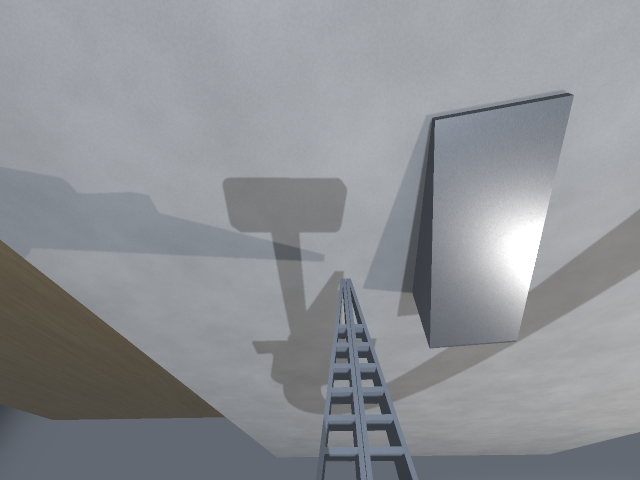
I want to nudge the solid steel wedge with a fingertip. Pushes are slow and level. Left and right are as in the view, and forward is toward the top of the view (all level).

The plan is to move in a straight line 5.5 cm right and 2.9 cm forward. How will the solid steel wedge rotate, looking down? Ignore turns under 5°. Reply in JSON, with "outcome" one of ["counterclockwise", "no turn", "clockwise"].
{"outcome": "clockwise"}

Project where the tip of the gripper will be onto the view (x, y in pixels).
[462, 245]

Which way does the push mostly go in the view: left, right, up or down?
right

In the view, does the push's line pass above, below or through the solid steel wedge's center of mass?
Above it
